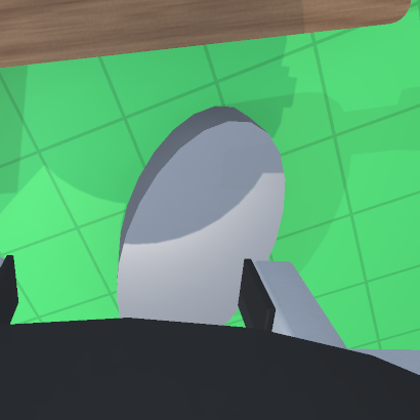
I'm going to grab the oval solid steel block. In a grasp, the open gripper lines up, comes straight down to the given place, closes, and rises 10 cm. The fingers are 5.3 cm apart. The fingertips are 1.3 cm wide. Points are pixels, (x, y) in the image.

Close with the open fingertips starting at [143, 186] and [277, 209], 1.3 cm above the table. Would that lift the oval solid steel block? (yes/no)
no
